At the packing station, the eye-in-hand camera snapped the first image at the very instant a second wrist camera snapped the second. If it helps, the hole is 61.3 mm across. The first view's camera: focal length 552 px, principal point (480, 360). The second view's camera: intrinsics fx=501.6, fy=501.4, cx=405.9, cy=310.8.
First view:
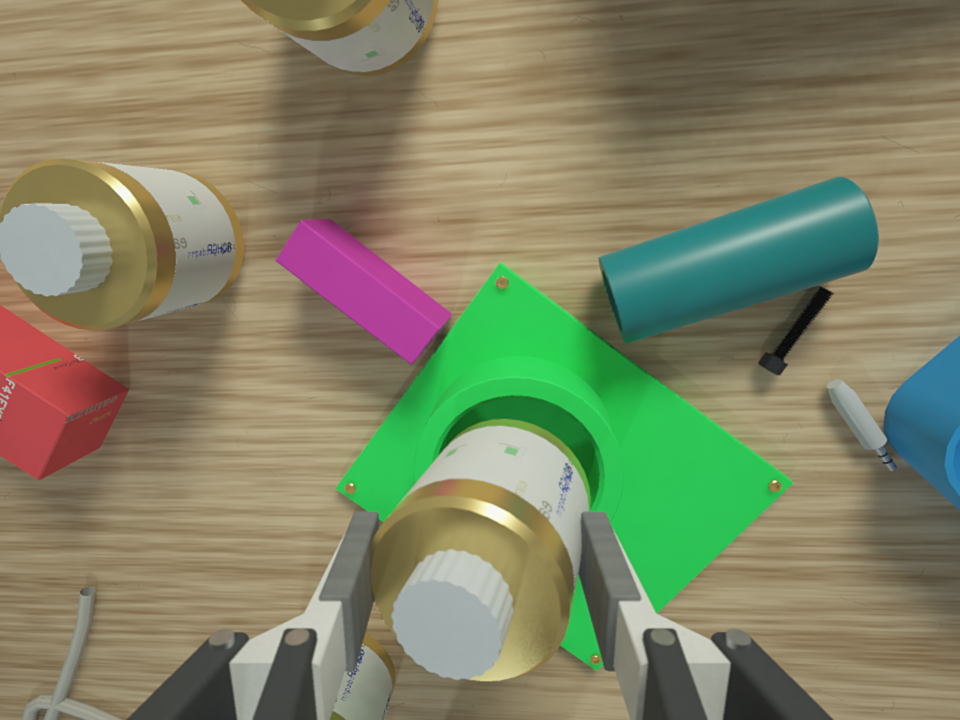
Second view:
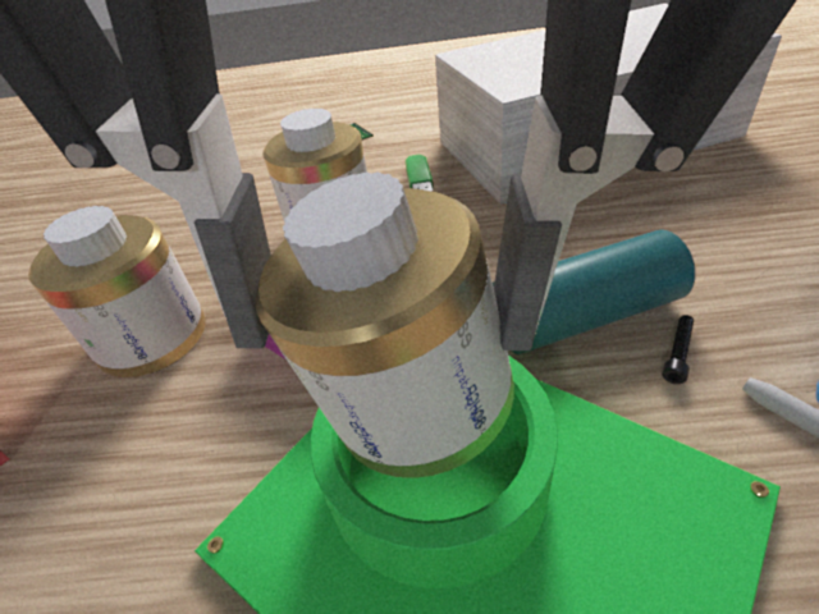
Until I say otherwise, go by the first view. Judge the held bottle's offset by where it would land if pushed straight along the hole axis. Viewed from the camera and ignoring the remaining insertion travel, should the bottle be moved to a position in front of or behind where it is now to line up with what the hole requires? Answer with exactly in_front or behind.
behind

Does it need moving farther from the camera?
Yes.

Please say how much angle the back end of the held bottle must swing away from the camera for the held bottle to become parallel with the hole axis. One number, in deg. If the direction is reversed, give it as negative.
-1

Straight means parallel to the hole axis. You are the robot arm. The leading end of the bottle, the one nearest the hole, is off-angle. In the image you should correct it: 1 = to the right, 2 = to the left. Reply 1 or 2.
2

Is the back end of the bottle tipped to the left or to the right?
left
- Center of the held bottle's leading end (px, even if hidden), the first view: (512, 490)
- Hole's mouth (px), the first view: (516, 477)
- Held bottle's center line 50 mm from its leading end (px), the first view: (469, 578)
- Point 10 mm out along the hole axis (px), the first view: (515, 490)
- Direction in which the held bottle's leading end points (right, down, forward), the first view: [0.28, -0.25, 0.93]
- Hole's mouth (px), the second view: (431, 423)
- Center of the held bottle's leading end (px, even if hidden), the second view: (424, 397)
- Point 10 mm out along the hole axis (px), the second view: (428, 405)
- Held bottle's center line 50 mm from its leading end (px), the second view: (371, 275)
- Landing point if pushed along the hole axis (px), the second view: (427, 420)
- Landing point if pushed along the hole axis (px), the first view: (513, 474)
